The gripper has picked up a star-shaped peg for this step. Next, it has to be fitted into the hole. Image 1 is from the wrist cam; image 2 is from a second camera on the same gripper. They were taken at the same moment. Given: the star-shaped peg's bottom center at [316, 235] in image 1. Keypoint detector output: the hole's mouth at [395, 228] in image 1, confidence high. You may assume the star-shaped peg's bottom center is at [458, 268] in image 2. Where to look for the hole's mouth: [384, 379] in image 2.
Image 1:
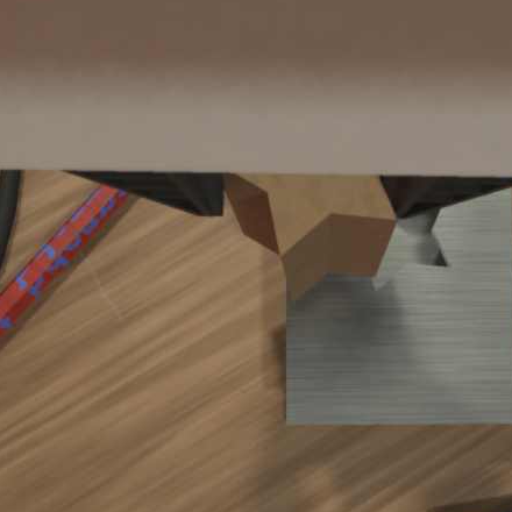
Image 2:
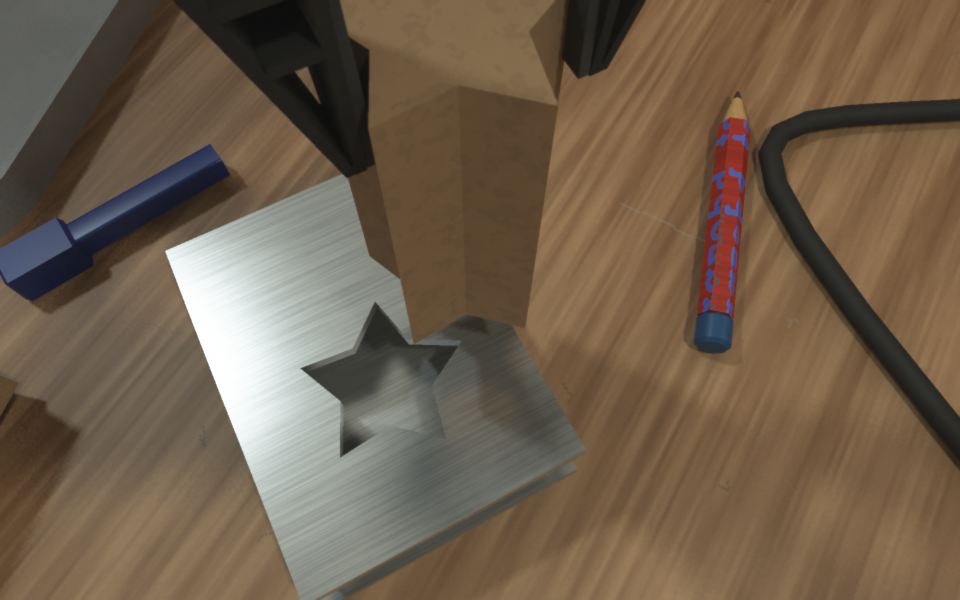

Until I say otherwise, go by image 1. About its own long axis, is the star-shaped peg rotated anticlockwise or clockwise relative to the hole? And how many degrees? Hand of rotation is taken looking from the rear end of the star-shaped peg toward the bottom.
Clockwise, 1°
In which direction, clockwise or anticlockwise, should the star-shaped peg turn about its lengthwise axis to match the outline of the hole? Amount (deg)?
Anticlockwise, 1°
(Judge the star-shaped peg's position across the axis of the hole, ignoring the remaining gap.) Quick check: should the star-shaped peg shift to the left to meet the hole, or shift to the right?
It should shift to the right.
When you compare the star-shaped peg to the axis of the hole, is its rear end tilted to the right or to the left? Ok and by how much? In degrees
Left, 1°
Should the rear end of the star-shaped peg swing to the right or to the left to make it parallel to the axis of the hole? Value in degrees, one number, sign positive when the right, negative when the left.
1
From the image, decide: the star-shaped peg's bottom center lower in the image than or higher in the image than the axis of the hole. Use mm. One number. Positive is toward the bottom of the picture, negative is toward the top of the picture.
7
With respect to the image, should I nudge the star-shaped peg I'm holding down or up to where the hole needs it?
up
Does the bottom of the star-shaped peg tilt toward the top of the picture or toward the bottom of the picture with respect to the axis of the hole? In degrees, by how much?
0°
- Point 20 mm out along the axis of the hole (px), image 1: [403, 212]
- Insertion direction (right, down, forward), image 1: [-0.01, 0.12, 0.99]
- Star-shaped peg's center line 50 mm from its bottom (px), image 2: [450, 111]
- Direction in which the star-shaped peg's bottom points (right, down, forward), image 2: [0.00, 0.44, 0.90]
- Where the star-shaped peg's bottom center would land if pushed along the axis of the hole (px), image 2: [463, 311]
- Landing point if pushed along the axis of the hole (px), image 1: [314, 250]
